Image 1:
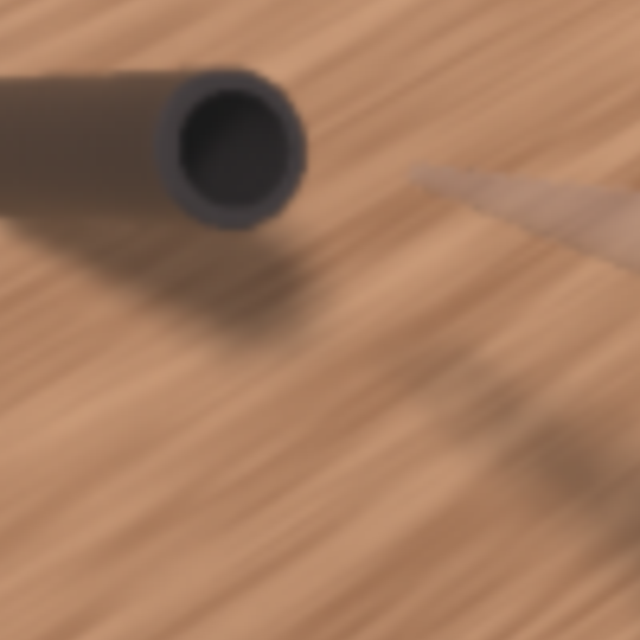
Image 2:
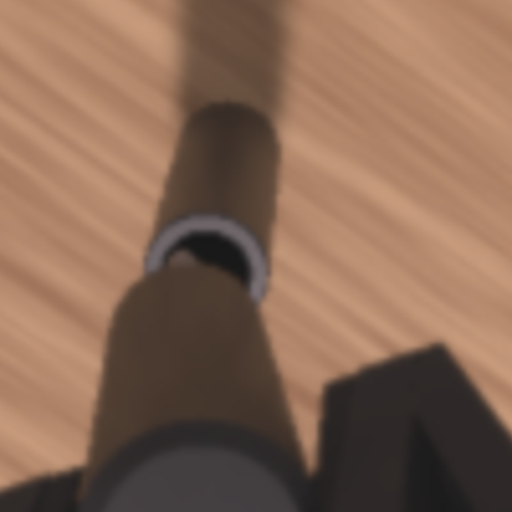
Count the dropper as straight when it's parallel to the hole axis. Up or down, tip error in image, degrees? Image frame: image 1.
Up 8°
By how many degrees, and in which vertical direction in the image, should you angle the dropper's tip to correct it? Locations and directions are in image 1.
8° down
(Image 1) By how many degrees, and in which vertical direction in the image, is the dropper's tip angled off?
8° up
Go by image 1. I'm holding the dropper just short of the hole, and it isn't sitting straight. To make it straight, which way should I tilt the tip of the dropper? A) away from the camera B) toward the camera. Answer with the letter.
A
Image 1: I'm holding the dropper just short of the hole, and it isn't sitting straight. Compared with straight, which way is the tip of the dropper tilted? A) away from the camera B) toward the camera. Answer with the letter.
B
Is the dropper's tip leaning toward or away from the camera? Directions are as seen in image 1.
It's leaning toward the camera.
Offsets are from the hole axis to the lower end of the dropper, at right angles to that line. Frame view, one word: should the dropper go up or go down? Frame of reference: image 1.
up
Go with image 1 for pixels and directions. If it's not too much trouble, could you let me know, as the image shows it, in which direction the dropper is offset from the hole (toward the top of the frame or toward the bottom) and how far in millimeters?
Toward the bottom of the frame, 2 mm
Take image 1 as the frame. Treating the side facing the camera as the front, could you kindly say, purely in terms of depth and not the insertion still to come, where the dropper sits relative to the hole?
Behind it
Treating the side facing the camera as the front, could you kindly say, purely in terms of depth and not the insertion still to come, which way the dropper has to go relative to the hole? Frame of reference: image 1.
Toward the front
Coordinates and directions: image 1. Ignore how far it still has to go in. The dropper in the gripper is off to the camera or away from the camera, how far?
Away from the camera, 6 mm.
